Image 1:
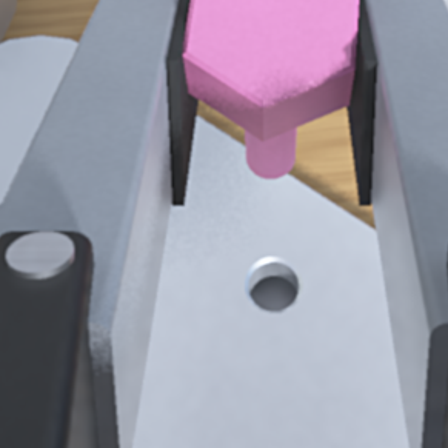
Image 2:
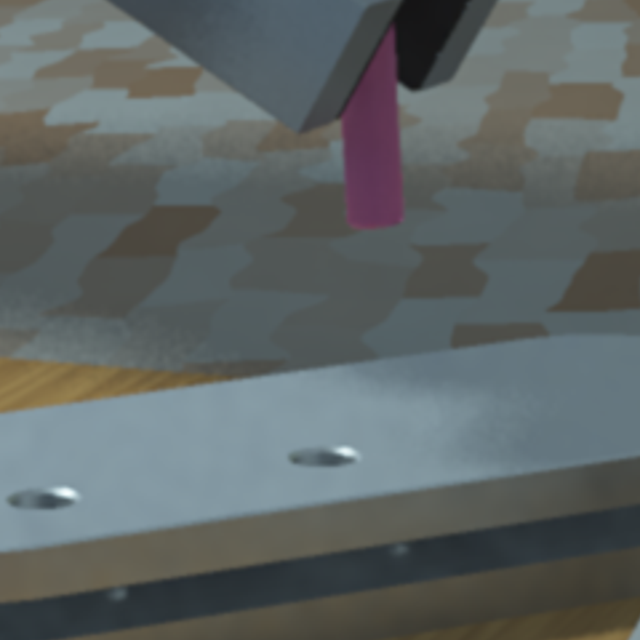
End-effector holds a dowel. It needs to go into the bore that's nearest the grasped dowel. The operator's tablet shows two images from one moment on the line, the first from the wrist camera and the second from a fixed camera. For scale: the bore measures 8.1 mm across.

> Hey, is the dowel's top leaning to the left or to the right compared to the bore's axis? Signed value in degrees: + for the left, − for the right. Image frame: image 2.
+3.3
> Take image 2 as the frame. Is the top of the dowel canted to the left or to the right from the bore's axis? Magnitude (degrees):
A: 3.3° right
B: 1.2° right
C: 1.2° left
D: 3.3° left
D
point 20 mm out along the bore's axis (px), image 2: (323, 301)
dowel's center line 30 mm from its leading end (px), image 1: (272, 51)
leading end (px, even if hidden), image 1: (270, 157)
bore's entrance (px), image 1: (273, 285)
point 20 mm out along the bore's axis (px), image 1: (273, 234)
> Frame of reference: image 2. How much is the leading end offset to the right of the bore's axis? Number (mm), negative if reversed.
+6
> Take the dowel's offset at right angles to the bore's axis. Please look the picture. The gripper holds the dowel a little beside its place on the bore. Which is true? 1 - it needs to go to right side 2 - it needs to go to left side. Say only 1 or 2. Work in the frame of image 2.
2
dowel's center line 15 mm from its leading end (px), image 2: (368, 100)
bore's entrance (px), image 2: (324, 456)
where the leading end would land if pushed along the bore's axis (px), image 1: (271, 243)
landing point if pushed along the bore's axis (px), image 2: (375, 462)
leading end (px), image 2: (376, 224)
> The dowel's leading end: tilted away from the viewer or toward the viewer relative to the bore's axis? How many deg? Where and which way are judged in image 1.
away, 3.5°
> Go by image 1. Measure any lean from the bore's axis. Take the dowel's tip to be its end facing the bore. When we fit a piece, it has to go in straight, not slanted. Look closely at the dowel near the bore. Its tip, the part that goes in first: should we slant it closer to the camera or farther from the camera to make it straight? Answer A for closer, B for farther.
A
